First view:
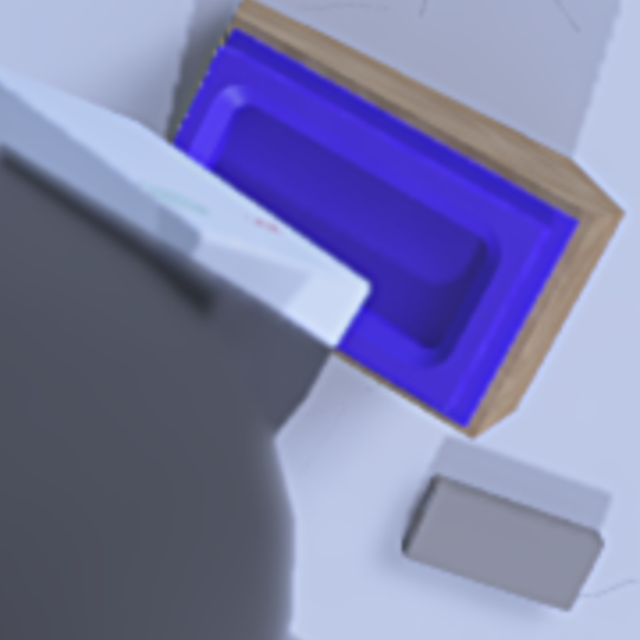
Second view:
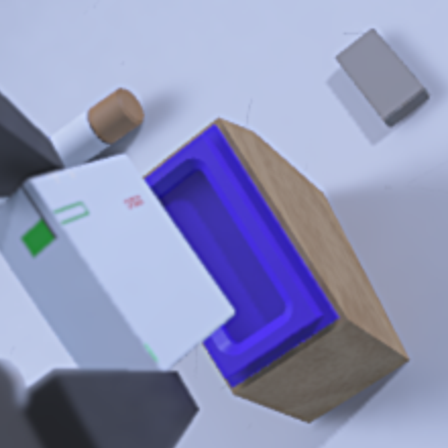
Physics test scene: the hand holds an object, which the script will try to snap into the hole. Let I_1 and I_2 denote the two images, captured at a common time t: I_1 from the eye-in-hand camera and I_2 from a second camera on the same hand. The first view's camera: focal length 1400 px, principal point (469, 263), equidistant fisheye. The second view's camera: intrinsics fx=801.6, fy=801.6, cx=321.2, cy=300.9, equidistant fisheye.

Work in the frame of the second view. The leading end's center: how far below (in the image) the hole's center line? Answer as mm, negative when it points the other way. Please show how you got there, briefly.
Leading end at (155, 250), hole at (211, 255)
Gap along the axis ≈ 27.5 mm
Pushed straight in, it lands at (218, 250)
Its miss has a component of 4.9 px toward the top of the picture
Scale that way ≈ 5.04 px/mm
Offset = 4.9 / 5.04 = 1.0 mm
Final answer: -1.0
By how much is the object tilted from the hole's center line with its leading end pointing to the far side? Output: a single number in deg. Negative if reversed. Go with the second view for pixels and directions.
0
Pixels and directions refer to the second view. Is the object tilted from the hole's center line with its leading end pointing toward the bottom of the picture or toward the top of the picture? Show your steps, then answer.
Leading end at (155, 250)
20 mm back along its center line: (95, 282)
If it were straight, that would be at (92, 250)
The difference has a component of 32.2 px toward the bottom of the picture
At about 6.94 px/mm, that's 32.2 / 6.94 = 4.6 mm
Its tail end leans asin(4.6 / 20) = 13° that way, so its leading end points toward the top of the picture
Final answer: Up
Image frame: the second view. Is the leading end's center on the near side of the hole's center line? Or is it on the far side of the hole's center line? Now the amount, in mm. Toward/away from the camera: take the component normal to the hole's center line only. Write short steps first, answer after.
The second view: leading end at (155, 250), hole at (211, 255)
The first view: leading end at (214, 250), hole at (328, 224)
Let g be the gap along the axis, d the offset away from the second view's camera, and s the offset downward in the second view
s ≈ -1.0 mm
In the second view it looks 9.4 mm out along the axis: 0.39 g + 0.92 d + 0.01 s = 9.4
In the first view it looks 11.0 mm out along the axis: 0.36 g - 0.86 d + 0.35 s = 11.0
Solving: g = 27.8 mm, d = -1.6 mm
Final answer: 1.6 mm to the near side
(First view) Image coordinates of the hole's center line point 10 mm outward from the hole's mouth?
(294, 227)
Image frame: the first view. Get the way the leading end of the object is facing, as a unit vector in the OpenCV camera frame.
[0.37, 0.15, 0.92]
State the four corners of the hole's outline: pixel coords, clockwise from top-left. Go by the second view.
(142, 204), (194, 163), (286, 310), (229, 349)
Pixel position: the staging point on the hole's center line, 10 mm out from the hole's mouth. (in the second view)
(190, 256)
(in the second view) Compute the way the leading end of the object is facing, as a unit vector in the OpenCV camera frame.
[0.25, -0.29, 0.92]
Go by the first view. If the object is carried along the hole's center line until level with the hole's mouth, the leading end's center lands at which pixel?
(320, 238)
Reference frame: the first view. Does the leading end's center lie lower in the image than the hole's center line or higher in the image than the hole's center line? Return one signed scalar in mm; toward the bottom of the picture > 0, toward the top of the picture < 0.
1.5
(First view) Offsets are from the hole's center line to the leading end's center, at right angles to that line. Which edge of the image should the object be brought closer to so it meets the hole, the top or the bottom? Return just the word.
top
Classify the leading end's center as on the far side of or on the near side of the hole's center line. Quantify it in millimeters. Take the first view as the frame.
1.1 mm to the far side
